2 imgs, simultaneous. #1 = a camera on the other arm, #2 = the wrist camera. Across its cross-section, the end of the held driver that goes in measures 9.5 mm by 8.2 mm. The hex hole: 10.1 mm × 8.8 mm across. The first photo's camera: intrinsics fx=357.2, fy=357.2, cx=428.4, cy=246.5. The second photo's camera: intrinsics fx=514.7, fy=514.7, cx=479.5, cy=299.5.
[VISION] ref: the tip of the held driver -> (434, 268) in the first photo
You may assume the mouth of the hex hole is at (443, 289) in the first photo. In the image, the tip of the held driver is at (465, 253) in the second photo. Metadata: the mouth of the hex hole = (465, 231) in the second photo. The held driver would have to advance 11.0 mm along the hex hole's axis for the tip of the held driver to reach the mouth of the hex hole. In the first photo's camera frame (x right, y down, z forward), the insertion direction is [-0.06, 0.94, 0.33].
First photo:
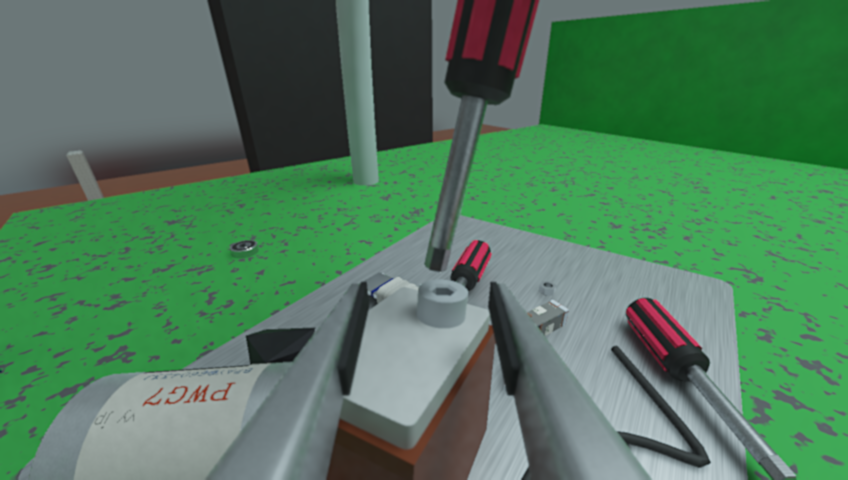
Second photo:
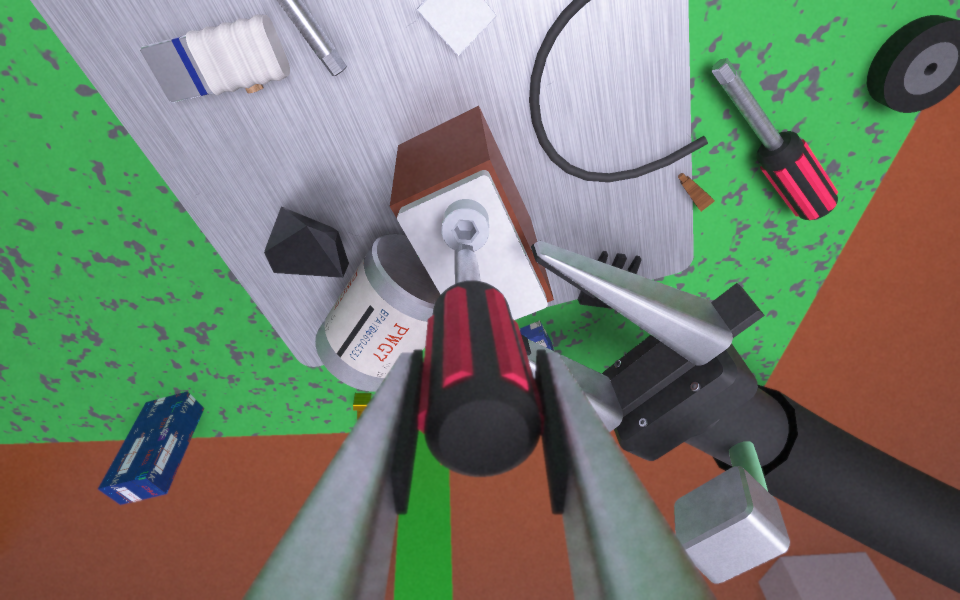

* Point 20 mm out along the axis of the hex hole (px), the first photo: (446, 245)
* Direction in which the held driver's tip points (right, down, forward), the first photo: [-0.21, 0.94, 0.27]
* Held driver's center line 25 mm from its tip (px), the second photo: (466, 271)
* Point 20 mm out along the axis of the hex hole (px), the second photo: (464, 250)
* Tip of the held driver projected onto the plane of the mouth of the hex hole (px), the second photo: (465, 242)
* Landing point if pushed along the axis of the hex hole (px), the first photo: (433, 292)

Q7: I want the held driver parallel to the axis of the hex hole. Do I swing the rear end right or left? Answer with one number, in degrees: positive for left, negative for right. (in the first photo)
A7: 9

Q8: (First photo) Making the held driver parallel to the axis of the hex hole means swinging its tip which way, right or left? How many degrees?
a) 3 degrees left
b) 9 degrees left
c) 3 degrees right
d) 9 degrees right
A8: d

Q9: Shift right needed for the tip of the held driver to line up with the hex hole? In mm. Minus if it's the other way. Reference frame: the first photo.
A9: 4.0

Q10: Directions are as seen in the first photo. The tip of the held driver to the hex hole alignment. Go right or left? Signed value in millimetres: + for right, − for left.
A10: 4.0

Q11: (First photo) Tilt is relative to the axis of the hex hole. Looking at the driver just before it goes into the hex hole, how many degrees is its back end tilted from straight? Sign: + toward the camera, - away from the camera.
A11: -3°

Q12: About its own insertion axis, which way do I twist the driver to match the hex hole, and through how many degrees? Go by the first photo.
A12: Counterclockwise, through 7 degrees.

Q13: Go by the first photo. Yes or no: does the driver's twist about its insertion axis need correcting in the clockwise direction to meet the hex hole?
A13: No

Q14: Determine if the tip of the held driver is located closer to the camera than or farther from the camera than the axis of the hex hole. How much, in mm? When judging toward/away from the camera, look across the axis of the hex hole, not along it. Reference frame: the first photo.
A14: 3.7 mm closer

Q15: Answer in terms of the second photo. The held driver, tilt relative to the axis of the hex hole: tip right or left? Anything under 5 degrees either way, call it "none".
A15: none

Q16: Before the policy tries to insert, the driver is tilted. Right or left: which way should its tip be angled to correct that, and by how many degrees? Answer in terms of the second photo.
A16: Right, 3 degrees
